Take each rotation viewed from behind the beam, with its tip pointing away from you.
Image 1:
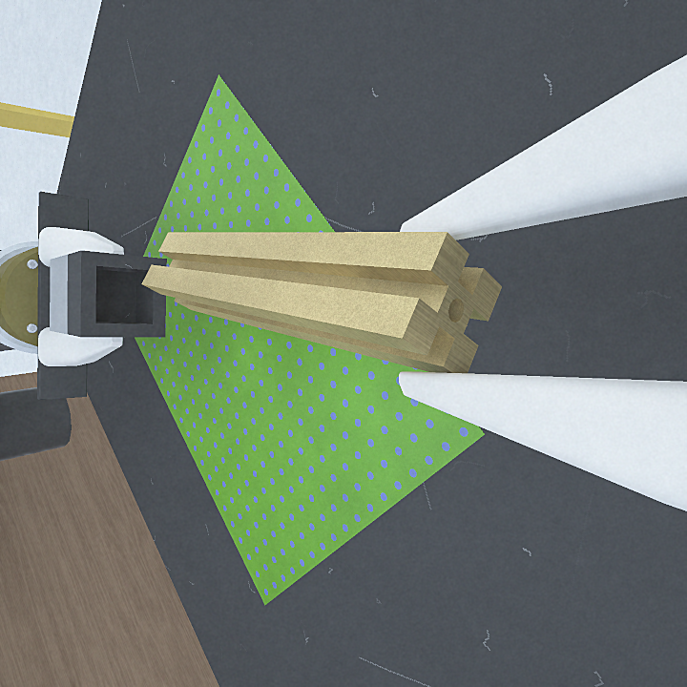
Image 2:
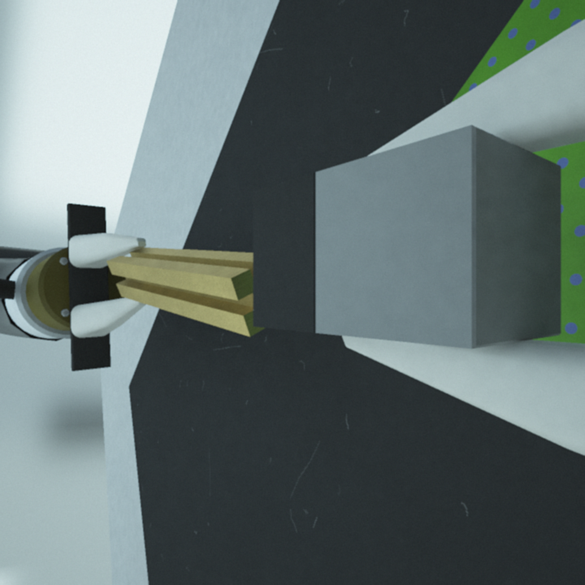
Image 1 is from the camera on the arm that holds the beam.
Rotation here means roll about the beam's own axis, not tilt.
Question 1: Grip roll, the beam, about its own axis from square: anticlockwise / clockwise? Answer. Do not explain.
Clockwise
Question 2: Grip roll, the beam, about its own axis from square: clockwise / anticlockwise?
Clockwise
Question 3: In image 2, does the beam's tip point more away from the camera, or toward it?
Toward
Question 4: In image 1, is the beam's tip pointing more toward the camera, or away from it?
Away
